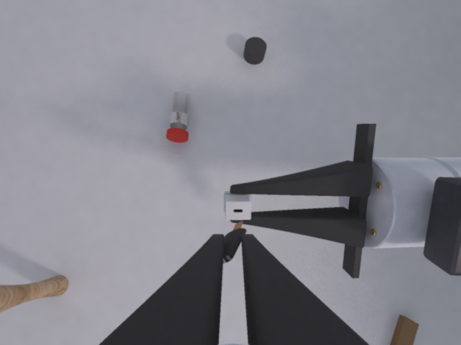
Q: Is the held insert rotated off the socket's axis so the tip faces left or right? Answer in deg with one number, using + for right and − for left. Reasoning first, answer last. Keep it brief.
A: Tip at [239, 223]
30 mm back along its center line: [230, 247]
If it were straight, that would be at [240, 246]
The difference has a component of 10.2 px left
At about 2.17 px/mm, that's 10.2 / 2.17 = 4.7 mm
Its tail end leans asin(4.7 / 30) = 9° that way, so its tip points right
So: 9

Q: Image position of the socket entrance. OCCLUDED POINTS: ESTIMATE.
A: [238, 210]

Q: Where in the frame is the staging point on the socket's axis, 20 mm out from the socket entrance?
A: [238, 221]

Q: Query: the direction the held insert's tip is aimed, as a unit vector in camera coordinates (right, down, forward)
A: [0.16, -0.18, 0.97]

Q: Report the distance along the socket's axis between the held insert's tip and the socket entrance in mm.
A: 22.6 mm

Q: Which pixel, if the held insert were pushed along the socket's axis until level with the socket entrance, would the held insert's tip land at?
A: [238, 211]

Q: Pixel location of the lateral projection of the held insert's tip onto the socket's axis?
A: [238, 223]
